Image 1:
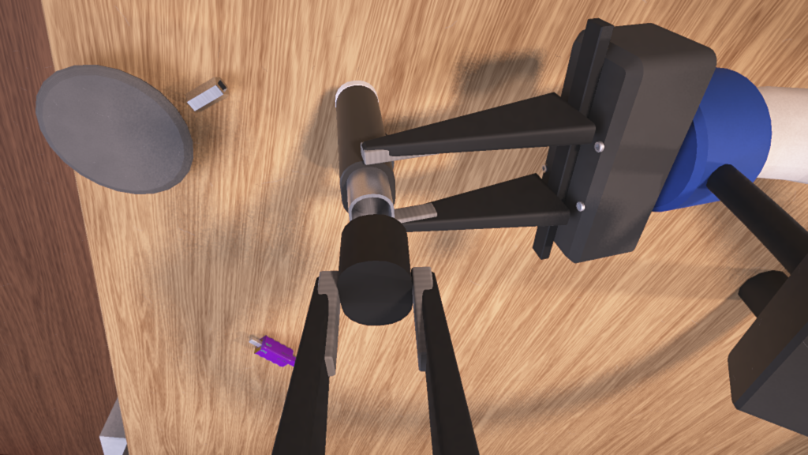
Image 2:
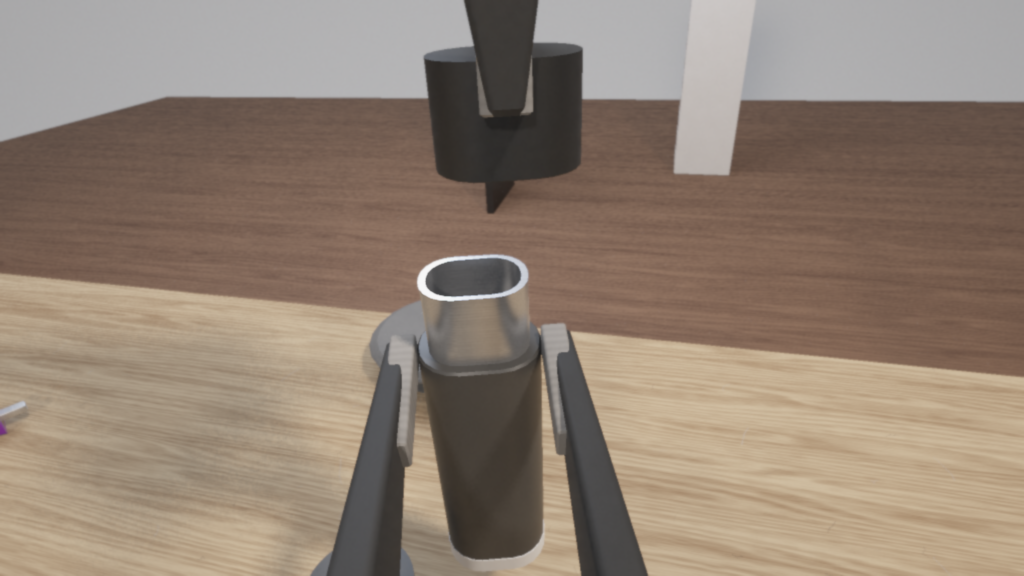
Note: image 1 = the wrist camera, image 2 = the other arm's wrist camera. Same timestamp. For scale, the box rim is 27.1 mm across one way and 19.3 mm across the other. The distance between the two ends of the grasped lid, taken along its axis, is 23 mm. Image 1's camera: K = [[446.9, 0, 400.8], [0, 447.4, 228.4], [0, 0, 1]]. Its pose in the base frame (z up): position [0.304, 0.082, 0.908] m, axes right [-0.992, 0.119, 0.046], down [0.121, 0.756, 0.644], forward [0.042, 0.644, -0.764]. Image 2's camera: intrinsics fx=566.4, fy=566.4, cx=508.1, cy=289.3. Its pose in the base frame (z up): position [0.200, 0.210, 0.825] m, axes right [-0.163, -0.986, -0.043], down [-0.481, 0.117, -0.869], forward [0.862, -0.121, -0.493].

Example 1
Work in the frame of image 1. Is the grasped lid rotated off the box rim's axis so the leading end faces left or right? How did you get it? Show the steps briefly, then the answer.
Leading end at (375, 247)
20 mm back along its center line: (375, 288)
If it were straight, that would be at (380, 288)
The difference has a component of 5.0 px left
At about 3.02 px/mm, that's 5.0 / 3.02 = 1.7 mm
Its tail end leans asin(1.7 / 20) = 5° that way, so its leading end points right
Answer: right

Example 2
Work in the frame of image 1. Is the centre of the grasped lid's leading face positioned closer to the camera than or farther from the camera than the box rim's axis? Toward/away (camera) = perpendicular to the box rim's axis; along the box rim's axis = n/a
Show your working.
Image 1: leading end at (375, 247), box rim at (372, 219)
Image 2: leading end at (508, 164), box rim at (473, 276)
Let g be the gap along the axis, d the offset away from image 1's camera, and s the offset to the right in image 1
s ≈ 0.0 mm
In image 1 it looks 10.2 mm out along the axis: 0.63 g + 0.78 d = 10.2
In image 2 it looks 23.9 mm out along the axis: 0.84 g - 0.54 s = 23.9
Solving: g = 28.5 mm, d = -9.9 mm
Answer: closer

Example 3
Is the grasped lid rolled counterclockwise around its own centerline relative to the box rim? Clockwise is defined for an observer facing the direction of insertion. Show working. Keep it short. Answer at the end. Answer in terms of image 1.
Across its leading end, its midline runs from (343, 250) to (408, 245)
Matched to the box rim, that would run from (343, 249) to (408, 246)
So it's rolled about 2° counterclockwise
Answer: yes

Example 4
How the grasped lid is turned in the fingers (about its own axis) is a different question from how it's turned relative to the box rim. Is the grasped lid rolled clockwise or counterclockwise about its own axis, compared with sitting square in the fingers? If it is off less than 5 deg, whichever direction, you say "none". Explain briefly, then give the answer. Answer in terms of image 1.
Across its leading end, its midline runs from (343, 250) to (408, 245)
Square in the fingers, that would run from (343, 249) to (408, 246)
So it's rolled about 2° counterclockwise
Answer: none
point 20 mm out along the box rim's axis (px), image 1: (376, 251)
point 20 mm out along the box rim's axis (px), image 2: (466, 202)
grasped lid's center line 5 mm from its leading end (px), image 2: (507, 141)
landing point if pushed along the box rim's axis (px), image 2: (513, 272)
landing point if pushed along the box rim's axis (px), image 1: (369, 201)
